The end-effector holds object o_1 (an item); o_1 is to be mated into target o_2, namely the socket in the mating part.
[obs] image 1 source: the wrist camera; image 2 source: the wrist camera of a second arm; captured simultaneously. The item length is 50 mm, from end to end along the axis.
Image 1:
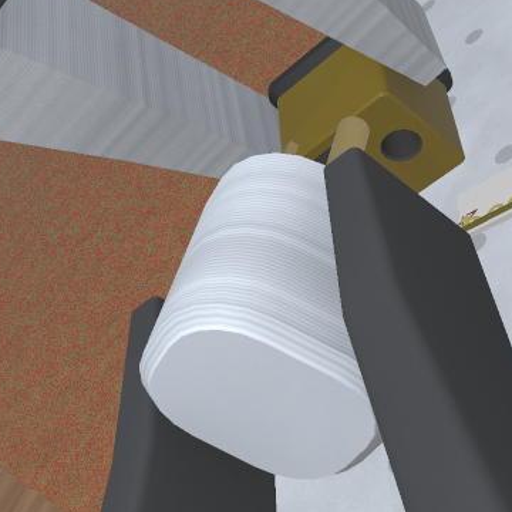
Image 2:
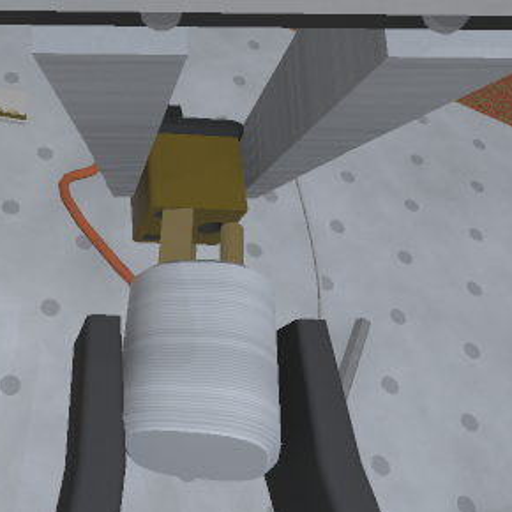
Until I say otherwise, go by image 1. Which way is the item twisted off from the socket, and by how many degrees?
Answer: Counterclockwise, 20°
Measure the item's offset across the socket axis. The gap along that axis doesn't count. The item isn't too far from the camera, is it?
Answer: No, it isn't.
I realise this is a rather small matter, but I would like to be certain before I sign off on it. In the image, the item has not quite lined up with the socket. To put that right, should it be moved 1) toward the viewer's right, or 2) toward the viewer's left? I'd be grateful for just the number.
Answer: 1
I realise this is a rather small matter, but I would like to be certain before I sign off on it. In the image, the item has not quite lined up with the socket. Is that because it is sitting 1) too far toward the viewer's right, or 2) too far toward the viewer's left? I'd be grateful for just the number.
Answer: 2
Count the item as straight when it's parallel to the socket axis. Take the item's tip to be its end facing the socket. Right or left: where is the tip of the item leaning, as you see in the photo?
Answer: right
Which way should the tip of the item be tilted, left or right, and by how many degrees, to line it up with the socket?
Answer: Left, 16 degrees
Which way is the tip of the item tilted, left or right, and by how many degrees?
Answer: Right, 16 degrees
